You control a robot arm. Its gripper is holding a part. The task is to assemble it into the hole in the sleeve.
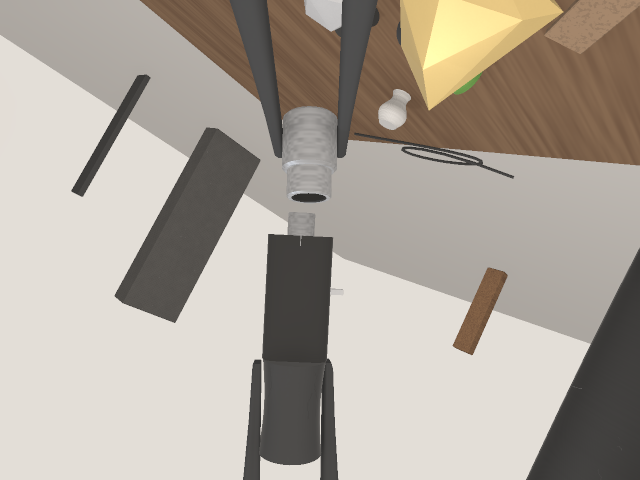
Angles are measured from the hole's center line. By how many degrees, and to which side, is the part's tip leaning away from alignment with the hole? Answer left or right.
2 degrees, right
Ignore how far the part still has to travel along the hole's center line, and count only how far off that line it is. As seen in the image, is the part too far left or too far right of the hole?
Too far left
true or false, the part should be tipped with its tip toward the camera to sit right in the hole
false
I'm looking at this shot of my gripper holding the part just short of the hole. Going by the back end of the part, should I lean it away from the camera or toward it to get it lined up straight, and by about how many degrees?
Toward the camera, 11°
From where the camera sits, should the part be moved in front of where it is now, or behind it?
in front
